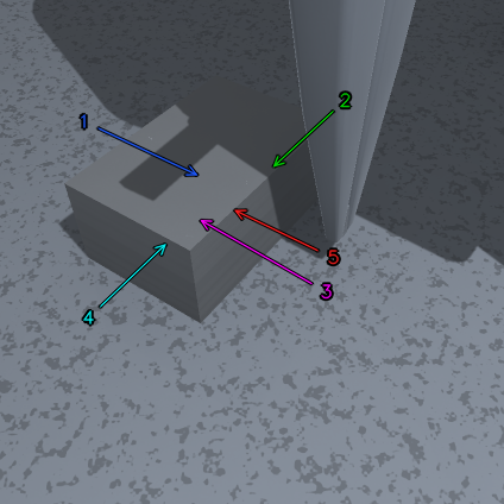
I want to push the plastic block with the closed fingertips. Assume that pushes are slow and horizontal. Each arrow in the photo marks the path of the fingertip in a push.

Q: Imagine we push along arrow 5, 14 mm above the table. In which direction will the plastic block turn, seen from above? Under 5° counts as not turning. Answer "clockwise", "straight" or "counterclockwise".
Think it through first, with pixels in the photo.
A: The push goes from [317, 250] to [235, 210].
In the photo, it goes mostly left.
The center of mass is at [209, 188]. Projected to the push's height, it's at [210, 197].
The push's line passes through the center of mass.
Pushing left, through the center of mass, slides it with almost no turn.
Answer: straight
